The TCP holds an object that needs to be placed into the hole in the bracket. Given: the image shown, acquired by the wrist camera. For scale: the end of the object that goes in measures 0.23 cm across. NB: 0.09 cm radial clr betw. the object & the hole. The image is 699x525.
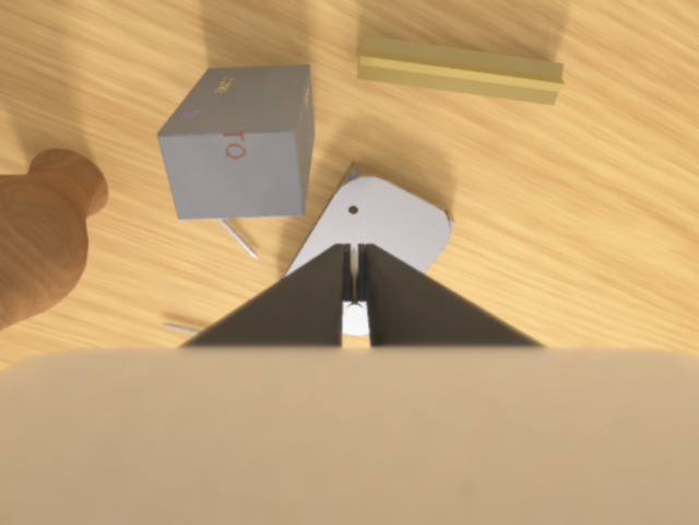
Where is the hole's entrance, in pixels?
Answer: (353, 210)
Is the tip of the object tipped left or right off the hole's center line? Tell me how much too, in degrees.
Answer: 0°
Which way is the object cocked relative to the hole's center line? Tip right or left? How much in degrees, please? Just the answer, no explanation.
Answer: 0°
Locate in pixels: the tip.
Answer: (354, 246)
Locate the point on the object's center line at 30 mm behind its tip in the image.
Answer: (354, 299)
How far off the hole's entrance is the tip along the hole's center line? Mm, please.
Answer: 26 mm
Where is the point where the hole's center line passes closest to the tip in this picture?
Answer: (354, 245)
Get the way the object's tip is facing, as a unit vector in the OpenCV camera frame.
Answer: [0.00, -0.57, 0.82]
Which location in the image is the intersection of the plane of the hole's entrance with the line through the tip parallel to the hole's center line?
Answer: (353, 211)
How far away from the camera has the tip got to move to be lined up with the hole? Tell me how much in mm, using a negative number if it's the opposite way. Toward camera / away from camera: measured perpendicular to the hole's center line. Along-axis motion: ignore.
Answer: -1
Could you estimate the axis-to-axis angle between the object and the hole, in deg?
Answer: 0°
